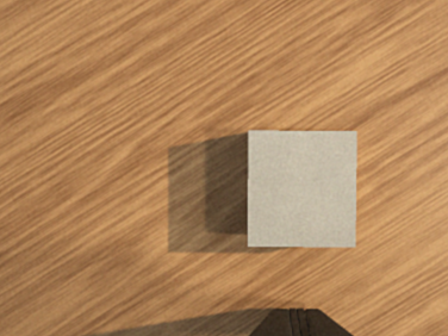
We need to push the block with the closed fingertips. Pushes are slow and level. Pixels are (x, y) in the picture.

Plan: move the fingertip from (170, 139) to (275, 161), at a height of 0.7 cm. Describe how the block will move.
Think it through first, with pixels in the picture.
In the picture, it goes mostly right.
The center of mass is at (300, 186).
The push's line passes above the center of mass.
Pushing right, above the center of mass, turns it clockwise.
Answer: It slides, and turns clockwise by about 15° (seen from above).
